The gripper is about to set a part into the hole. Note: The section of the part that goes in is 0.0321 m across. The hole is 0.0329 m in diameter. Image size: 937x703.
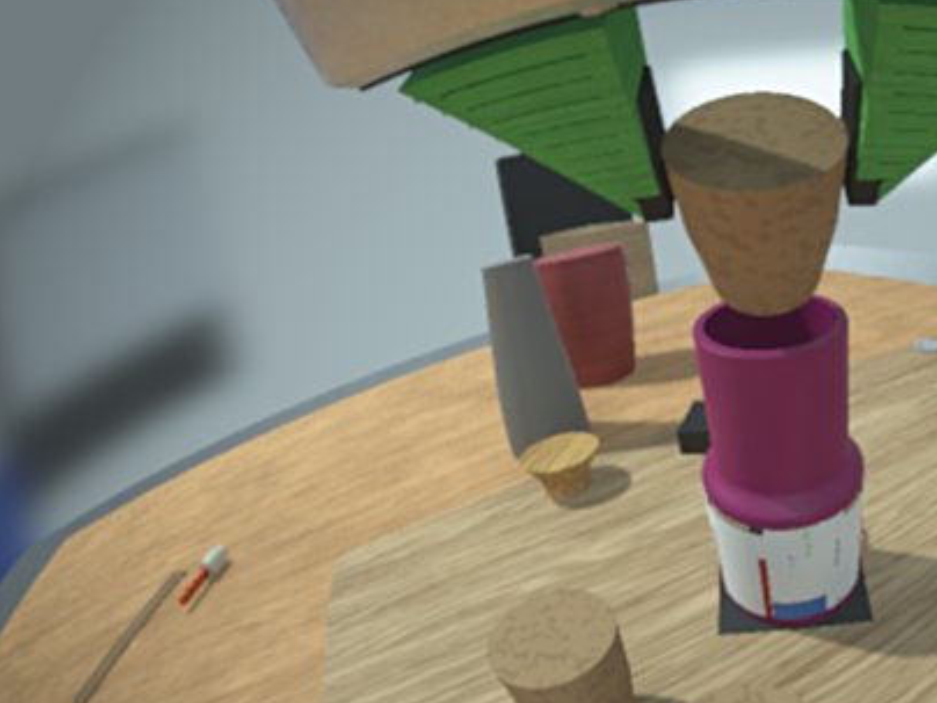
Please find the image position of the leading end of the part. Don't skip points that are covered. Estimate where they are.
[765, 272]

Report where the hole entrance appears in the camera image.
[769, 319]

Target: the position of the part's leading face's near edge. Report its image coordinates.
[769, 315]

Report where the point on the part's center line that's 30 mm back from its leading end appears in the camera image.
[757, 172]

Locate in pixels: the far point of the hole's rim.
[767, 294]

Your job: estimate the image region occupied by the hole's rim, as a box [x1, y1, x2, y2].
[703, 293, 837, 350]

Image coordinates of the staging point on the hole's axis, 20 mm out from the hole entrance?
[761, 241]

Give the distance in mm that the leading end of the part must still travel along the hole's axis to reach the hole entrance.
12.2 mm

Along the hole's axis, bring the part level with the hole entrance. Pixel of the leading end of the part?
[770, 319]

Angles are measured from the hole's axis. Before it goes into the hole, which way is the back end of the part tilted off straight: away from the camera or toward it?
The back end is tilted 28° toward the camera.

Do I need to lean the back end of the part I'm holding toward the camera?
No.

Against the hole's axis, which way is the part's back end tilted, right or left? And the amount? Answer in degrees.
right, 1°
